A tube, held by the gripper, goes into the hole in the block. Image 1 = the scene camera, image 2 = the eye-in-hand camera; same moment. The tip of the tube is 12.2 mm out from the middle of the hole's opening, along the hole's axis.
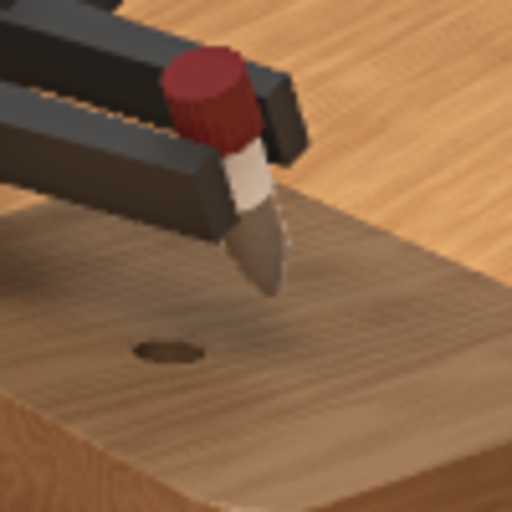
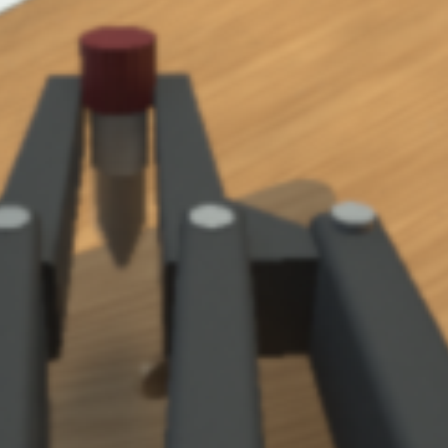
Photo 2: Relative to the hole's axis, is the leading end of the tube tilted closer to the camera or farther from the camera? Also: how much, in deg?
9.1° farther
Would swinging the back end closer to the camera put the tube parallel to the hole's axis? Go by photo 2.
no
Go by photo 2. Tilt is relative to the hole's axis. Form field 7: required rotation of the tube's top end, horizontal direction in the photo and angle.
Left, 23.8°
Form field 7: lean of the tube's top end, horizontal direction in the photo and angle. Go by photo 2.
Right, 23.8°
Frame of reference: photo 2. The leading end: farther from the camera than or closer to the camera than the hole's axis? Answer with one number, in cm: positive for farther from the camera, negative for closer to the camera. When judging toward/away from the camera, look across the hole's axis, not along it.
1.6
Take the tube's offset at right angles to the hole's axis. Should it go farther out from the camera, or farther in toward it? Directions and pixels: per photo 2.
Farther in toward the camera, 16 mm.
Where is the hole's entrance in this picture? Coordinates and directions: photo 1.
[169, 347]
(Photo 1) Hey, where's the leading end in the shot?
[272, 296]
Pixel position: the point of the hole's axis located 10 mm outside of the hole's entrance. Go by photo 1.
[173, 282]
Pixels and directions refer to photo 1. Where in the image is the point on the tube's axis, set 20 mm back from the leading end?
[239, 189]
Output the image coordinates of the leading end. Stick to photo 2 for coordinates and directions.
[122, 268]
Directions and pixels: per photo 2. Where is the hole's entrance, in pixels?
[168, 372]
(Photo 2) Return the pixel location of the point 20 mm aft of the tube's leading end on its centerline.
[120, 162]
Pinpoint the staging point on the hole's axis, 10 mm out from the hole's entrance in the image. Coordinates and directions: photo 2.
[140, 326]
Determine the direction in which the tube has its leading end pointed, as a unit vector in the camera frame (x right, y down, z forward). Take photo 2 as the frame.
[0.00, 0.94, 0.34]
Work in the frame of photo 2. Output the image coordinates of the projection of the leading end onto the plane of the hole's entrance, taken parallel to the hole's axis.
[152, 320]
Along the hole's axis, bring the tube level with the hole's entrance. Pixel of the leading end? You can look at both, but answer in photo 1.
[267, 376]
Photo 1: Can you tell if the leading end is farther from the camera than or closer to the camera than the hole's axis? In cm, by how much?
0.8 cm closer
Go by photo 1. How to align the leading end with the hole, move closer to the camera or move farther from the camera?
farther
